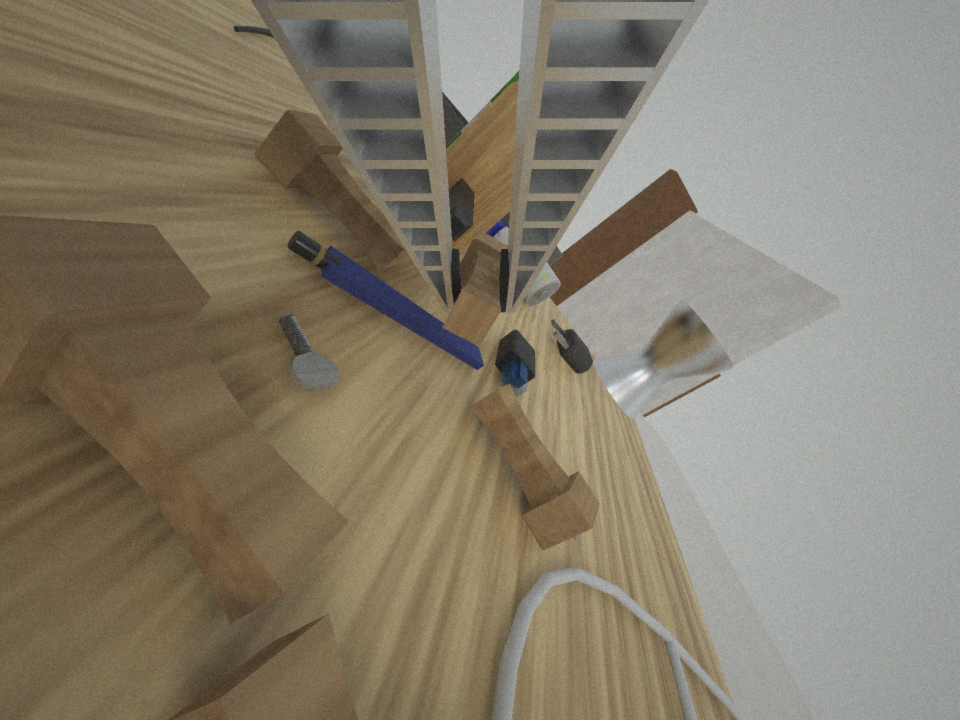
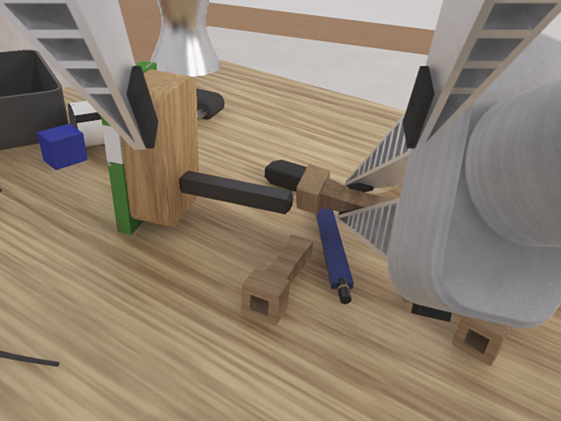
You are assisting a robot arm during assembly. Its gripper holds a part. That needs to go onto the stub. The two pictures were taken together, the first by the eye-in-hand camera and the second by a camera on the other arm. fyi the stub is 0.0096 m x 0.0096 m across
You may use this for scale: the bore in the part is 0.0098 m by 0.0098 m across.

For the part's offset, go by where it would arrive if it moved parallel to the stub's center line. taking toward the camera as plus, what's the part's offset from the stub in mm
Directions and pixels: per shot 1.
-13.4 mm

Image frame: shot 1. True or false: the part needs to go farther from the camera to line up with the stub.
False

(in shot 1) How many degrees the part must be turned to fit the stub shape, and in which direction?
22° clockwise

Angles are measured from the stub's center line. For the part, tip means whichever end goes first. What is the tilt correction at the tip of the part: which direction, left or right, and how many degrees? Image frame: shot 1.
Left, 7°

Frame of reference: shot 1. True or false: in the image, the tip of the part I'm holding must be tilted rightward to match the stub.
False

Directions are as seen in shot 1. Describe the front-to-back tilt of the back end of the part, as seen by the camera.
Leaning toward the camera

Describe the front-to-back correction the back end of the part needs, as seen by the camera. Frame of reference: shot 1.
Leaning away from the camera

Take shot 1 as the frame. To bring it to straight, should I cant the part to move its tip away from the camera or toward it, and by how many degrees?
Tip toward the camera, 2°

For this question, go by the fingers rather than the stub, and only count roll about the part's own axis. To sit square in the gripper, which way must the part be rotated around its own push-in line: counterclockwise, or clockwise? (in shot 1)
It must be rotated counterclockwise, by 27 degrees.

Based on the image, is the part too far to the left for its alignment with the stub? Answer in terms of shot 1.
No

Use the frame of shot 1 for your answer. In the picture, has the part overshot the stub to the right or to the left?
It has overshot to the right.

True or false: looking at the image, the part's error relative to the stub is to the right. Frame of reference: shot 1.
True
